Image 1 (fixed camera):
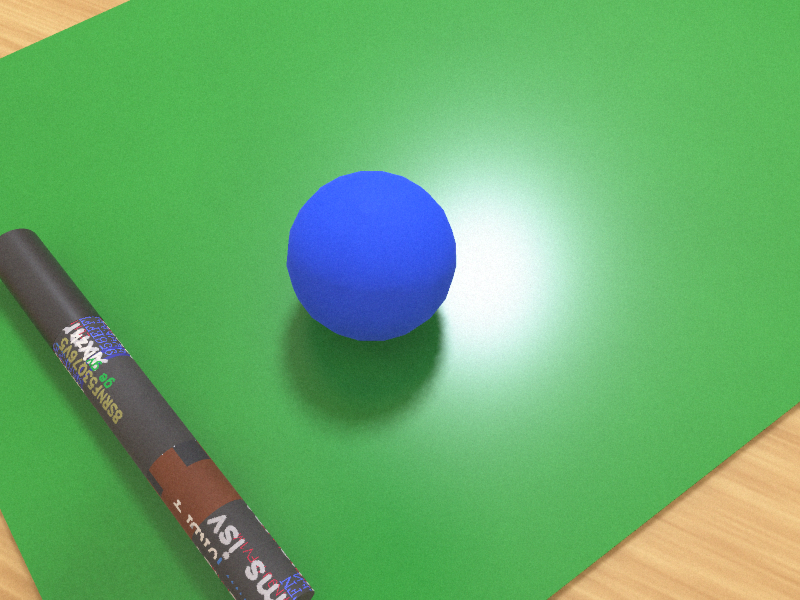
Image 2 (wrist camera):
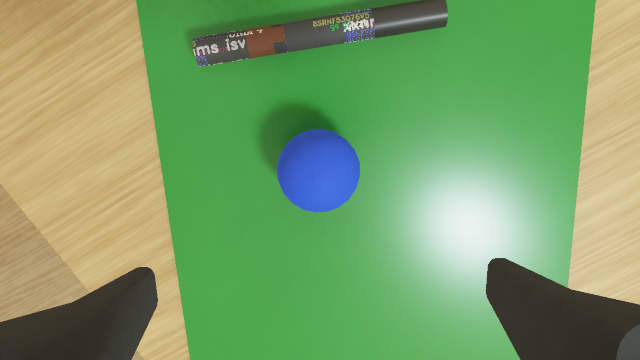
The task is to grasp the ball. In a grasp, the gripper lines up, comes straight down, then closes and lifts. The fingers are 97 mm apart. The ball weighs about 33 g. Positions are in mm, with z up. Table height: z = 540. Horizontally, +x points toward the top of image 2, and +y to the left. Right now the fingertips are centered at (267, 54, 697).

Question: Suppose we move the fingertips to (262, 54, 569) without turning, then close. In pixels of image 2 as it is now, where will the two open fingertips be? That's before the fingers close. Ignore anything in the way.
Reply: (233, 183) and (405, 179)

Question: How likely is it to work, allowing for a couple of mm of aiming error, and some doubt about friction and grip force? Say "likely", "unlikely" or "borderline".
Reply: likely

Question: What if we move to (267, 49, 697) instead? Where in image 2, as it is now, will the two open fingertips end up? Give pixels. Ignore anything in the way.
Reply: (176, 286) and (506, 278)

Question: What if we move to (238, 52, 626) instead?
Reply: (219, 268) and (431, 263)

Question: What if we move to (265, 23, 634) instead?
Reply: (279, 218) and (507, 212)

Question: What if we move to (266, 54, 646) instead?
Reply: (198, 225) and (441, 219)
